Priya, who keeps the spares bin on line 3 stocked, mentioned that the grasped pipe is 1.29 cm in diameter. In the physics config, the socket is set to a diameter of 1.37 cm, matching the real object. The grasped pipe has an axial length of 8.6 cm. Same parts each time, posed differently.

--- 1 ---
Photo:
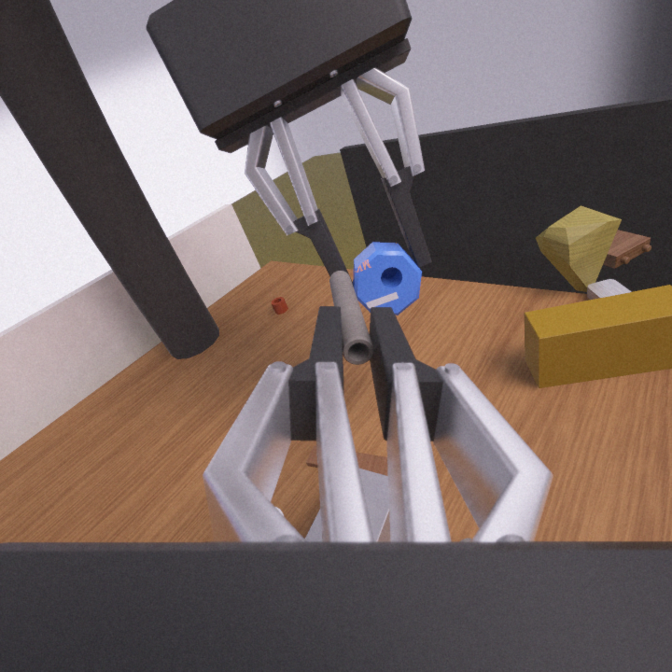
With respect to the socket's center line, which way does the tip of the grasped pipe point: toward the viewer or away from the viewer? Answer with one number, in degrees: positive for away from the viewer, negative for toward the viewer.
-6
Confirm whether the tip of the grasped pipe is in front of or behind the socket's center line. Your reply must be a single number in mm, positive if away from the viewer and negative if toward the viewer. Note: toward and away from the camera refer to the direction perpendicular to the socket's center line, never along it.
-7.8
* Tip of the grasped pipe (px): [340, 280]
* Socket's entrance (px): [391, 277]
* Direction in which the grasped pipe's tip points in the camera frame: [-0.09, -0.45, 0.89]

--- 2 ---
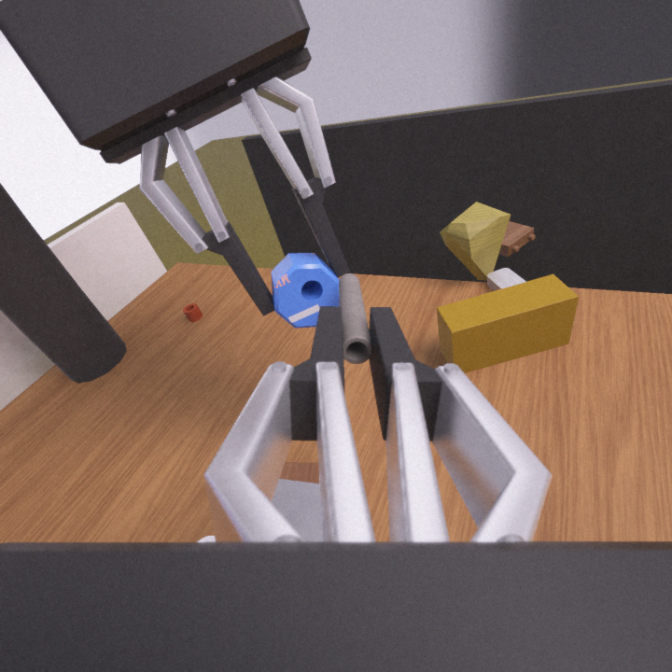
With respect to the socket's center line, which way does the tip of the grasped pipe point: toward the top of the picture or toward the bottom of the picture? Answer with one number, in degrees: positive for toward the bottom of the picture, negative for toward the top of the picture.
-1
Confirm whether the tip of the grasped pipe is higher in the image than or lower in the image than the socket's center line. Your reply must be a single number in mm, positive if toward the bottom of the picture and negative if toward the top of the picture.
-5.6
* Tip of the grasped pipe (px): [349, 283]
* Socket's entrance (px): [312, 290]
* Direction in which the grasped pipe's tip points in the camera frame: [-0.02, -0.43, 0.90]

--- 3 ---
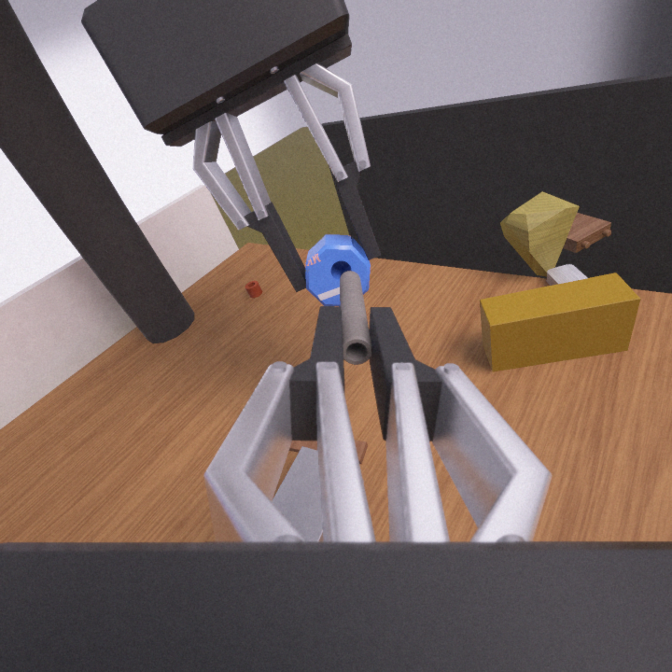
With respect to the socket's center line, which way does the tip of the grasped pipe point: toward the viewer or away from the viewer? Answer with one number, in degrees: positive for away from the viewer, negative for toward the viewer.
-1
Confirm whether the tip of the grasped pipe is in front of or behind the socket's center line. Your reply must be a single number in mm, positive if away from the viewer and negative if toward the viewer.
1.0
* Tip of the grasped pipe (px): [350, 280]
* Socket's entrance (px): [341, 271]
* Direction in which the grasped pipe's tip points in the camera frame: [-0.01, -0.45, 0.89]

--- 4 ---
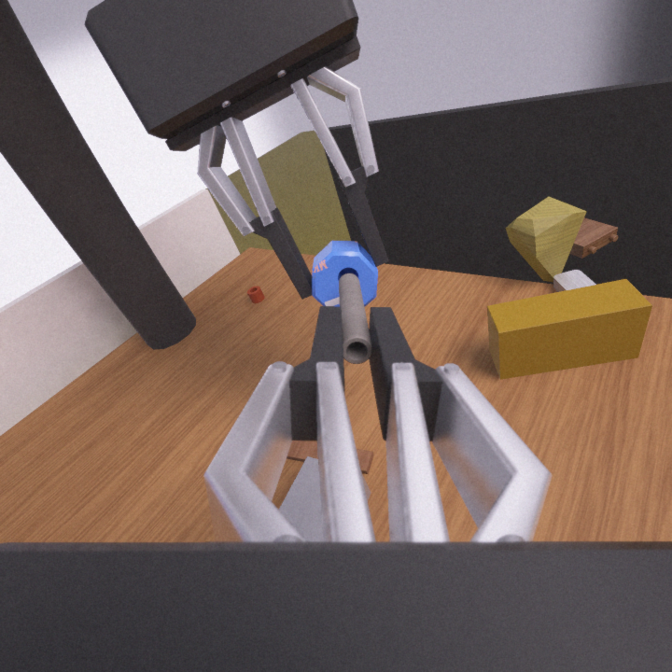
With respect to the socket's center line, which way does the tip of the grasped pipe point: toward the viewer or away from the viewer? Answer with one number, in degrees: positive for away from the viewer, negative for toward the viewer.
0
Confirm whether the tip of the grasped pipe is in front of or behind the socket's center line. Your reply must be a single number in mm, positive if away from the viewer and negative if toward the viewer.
0.0
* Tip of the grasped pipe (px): [349, 283]
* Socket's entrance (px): [348, 277]
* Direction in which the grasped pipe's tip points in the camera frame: [-0.02, -0.43, 0.90]

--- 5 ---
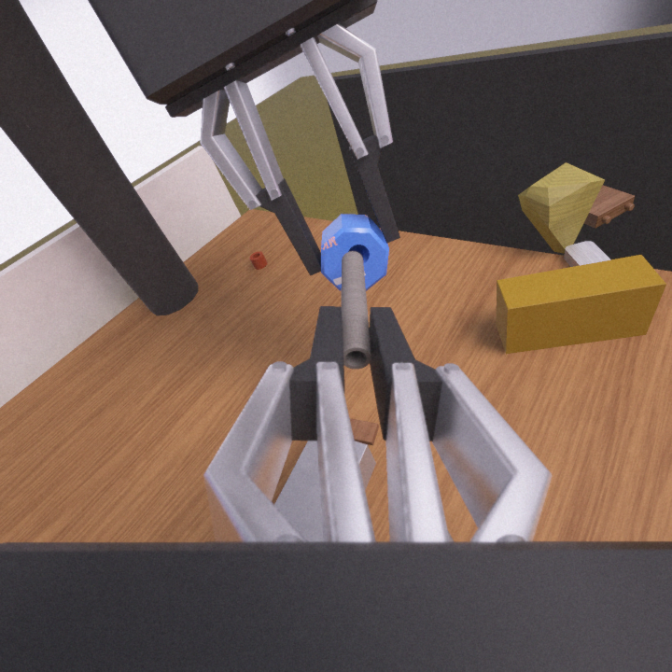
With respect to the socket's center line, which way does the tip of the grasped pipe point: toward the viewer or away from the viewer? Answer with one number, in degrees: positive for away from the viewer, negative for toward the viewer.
-6
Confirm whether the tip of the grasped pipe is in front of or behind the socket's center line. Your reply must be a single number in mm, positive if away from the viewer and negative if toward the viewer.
-1.4
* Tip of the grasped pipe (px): [352, 261]
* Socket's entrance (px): [358, 255]
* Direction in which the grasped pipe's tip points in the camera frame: [0.01, -0.61, 0.79]

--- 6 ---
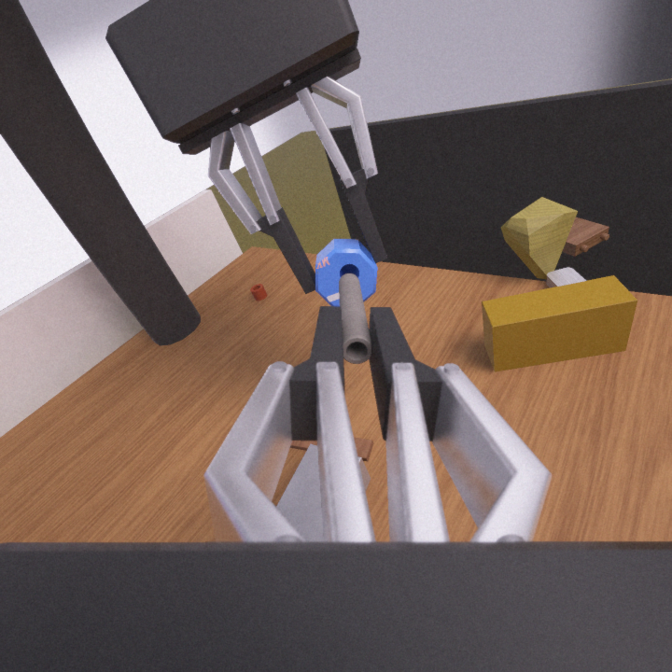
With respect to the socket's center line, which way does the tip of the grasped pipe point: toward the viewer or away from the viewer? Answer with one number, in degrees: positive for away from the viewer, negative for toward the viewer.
0
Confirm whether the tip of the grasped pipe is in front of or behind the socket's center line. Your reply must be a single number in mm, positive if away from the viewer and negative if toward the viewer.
-2.4
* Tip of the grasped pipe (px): [349, 283]
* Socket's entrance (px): [349, 273]
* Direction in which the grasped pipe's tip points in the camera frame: [-0.02, -0.43, 0.90]
